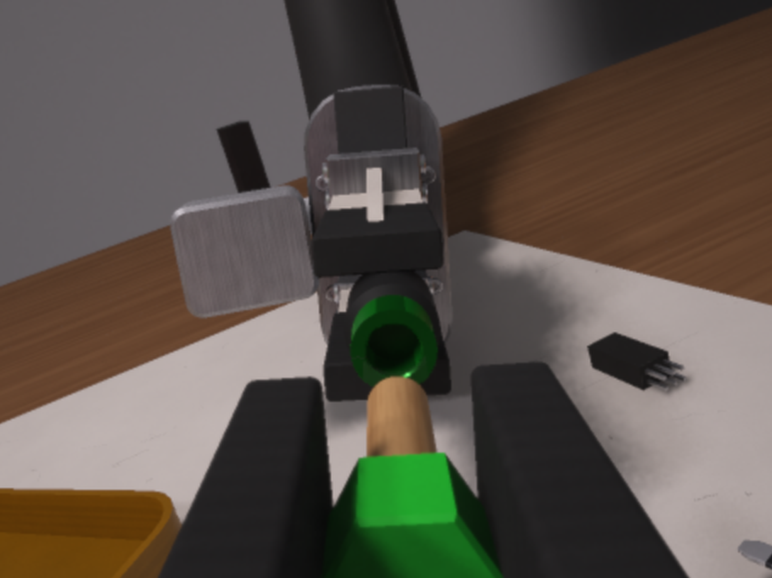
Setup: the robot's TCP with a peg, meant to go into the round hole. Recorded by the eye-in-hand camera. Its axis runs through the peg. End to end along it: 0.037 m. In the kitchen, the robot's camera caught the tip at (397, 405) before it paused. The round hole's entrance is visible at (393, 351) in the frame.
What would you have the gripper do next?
It's lined up and straight, so push it straight in.
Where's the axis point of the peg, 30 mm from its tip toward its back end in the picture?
(408, 543)
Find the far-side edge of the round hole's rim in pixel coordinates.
(395, 377)
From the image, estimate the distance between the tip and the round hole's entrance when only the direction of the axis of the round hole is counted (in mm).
20.9 mm
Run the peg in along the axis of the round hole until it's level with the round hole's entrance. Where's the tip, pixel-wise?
(393, 351)
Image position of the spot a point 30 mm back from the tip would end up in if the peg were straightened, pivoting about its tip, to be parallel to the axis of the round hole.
(408, 543)
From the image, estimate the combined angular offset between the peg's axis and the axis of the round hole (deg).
0 degrees
